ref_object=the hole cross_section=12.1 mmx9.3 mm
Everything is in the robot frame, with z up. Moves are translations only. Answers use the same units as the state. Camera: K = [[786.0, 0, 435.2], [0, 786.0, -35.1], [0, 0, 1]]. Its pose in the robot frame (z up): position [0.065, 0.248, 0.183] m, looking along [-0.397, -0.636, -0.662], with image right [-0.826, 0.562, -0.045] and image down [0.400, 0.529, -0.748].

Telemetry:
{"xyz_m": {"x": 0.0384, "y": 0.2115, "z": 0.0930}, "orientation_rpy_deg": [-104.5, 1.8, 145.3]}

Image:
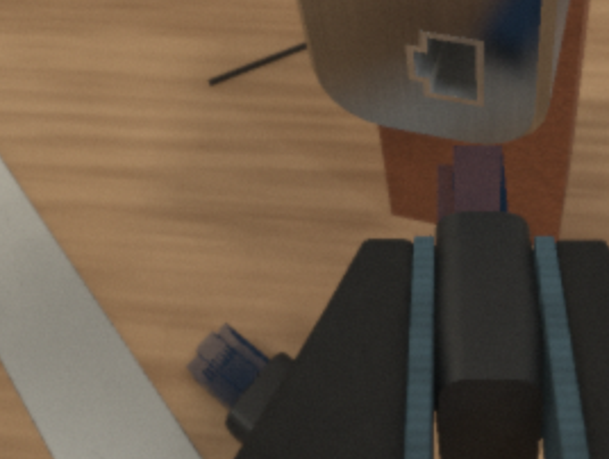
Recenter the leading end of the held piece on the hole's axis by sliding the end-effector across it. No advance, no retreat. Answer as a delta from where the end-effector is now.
{"x": 0.0040, "y": -0.0046, "z": 0.0084}
